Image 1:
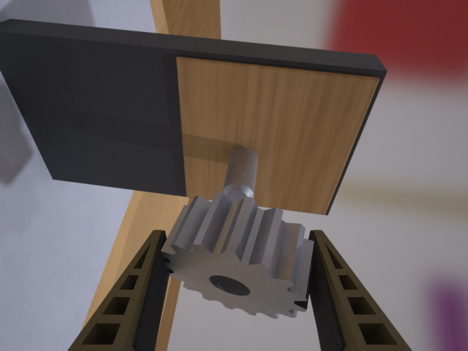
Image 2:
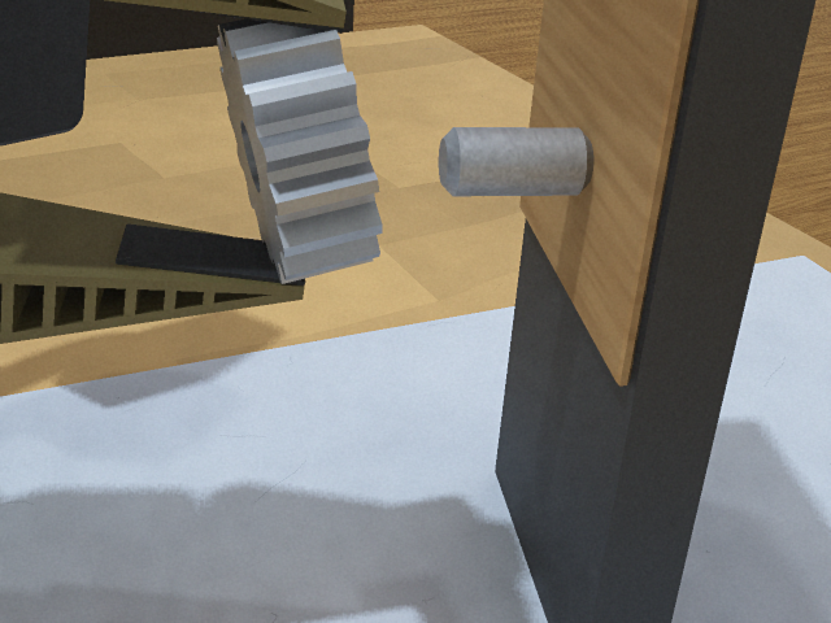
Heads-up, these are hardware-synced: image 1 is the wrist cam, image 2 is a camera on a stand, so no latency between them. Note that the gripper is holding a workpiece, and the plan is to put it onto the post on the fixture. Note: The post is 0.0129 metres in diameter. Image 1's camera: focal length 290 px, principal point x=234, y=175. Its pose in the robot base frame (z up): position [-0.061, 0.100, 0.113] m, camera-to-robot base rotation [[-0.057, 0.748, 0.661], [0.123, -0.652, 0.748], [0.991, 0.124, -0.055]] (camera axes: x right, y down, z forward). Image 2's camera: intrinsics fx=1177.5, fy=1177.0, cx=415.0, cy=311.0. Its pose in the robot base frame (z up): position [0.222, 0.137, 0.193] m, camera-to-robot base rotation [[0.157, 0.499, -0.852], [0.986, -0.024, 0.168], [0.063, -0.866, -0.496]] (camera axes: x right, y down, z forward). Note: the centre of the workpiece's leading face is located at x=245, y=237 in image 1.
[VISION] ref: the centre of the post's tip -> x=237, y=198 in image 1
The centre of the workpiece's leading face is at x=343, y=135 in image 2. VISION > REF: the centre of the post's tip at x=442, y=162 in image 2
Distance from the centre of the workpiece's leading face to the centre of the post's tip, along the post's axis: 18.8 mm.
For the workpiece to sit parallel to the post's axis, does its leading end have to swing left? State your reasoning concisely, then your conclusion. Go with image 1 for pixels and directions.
Leading end at x=245, y=237
10 mm back along its center line: x=236, y=263
If it were straight, that would be at x=242, y=262
The difference has a component of 5.4 px left
At about 3.12 px/mm, that's 5.4 / 3.12 = 1.7 mm
Its rear end leans asin(1.7 / 10) = 10° that way, so its leading end points right
Final answer: Yes
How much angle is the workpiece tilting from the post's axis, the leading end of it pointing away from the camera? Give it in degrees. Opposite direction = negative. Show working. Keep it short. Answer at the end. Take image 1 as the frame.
If it were straight, the workpiece would be seen about 53° from end-on
It's seen about 62° from end-on
Its rear end leans 62 - 53 = 9° away from the camera, so its leading end points towards the camera
Final answer: -9
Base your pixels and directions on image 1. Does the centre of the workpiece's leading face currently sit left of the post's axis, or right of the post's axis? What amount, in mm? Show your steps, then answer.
Leading end at x=245, y=237, post at x=237, y=198
Gap along the axis ≈ 18.8 mm
Pushed straight on, it lands at x=249, y=198
Its miss has a component of 12.3 px right
Scale that way ≈ 2.53 px/mm
Offset = 12.3 / 2.53 = 4.9 mm
Final answer: 4.9 mm right
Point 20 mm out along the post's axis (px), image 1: x=230, y=240
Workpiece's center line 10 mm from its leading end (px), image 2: x=290, y=147
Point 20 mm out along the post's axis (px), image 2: x=336, y=162
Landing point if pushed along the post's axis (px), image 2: x=443, y=135
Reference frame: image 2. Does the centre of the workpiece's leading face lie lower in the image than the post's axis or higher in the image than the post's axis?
Higher
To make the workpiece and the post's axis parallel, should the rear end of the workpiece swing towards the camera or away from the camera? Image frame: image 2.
Away
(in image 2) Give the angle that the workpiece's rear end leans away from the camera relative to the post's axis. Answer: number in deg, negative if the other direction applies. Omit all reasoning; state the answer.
-4
